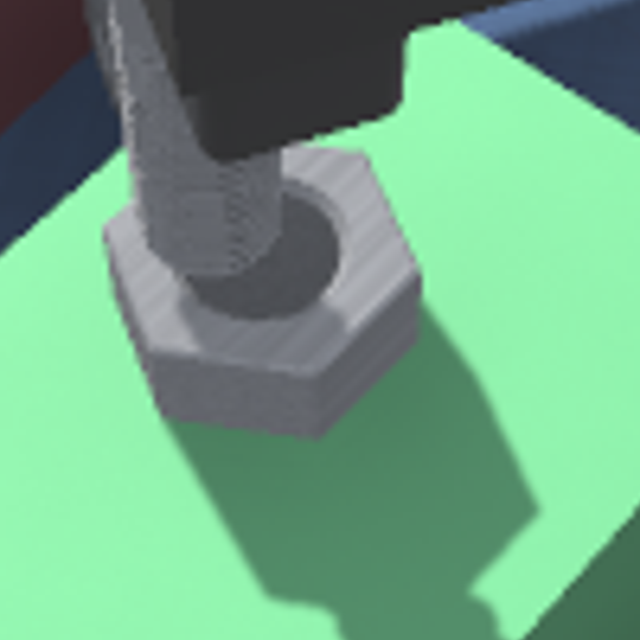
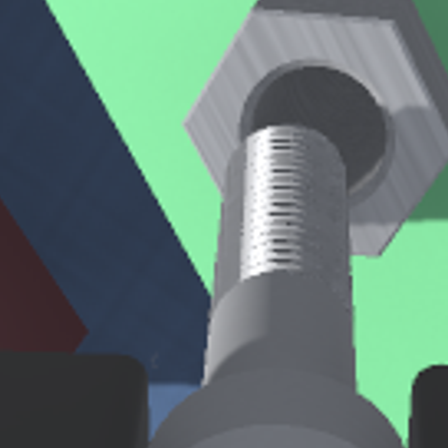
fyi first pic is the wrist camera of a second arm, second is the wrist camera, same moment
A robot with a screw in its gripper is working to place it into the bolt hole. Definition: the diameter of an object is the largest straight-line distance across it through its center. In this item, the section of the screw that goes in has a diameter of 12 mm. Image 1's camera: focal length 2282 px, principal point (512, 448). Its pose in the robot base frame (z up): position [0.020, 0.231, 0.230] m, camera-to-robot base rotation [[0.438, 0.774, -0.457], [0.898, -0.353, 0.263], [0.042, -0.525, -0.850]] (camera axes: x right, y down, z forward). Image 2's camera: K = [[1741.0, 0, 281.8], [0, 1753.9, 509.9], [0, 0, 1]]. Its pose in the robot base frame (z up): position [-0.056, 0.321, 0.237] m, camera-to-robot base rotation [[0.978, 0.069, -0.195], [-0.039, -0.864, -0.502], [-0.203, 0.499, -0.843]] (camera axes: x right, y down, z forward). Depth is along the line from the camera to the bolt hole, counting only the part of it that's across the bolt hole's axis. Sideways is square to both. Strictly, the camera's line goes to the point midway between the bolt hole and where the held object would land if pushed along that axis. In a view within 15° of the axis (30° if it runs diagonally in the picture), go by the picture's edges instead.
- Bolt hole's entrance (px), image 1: (260, 246)
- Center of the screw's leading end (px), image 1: (209, 216)
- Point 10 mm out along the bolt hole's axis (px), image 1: (254, 170)
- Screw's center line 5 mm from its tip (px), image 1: (207, 187)
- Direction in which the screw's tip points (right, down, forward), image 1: [-0.10, 0.36, 0.93]
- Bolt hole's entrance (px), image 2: (316, 137)
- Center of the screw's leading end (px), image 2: (286, 180)
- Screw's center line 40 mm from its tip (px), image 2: (280, 376)
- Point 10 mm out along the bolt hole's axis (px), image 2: (296, 173)
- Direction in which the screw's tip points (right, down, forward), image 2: [0.01, -0.53, 0.85]
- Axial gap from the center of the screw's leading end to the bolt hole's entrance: 2.9 mm
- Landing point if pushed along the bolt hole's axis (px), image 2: (292, 170)
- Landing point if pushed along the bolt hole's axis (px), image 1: (211, 237)

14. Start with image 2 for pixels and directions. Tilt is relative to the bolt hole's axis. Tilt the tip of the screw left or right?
Right

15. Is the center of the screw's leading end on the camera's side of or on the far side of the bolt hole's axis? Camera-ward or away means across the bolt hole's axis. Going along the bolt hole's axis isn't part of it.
Far side

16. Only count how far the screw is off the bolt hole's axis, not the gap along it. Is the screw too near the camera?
No

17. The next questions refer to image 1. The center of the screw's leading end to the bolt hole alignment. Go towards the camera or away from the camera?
Towards

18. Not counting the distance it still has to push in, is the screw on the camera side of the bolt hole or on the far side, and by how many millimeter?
On the far side, 1.4 mm.
